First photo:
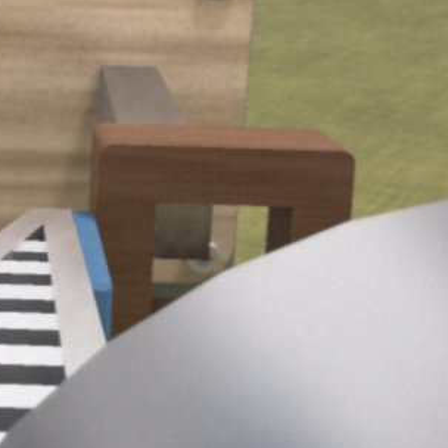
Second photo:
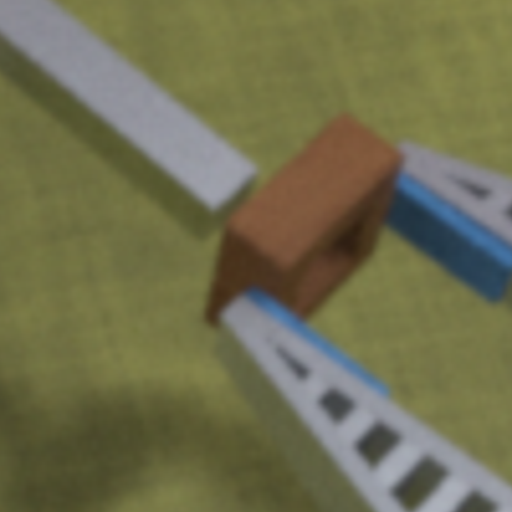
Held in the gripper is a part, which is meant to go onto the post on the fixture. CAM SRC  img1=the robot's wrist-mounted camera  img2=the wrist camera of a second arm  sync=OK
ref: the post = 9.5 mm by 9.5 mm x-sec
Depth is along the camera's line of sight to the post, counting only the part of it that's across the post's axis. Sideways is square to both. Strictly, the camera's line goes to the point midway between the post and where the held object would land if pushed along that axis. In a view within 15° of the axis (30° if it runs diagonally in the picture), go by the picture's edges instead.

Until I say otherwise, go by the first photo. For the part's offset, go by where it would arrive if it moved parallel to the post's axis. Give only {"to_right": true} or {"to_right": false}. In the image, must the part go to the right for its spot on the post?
{"to_right": false}
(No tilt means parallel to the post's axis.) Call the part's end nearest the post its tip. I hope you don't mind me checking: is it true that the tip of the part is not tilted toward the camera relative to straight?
Yes
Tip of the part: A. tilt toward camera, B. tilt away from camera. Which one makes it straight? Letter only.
A
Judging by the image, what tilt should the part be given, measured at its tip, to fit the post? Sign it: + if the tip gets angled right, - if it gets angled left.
2°
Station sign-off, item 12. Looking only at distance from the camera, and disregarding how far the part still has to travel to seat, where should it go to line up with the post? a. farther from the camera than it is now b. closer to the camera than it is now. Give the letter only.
b
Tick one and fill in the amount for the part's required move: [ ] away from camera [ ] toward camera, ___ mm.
Toward camera, 1.2 mm
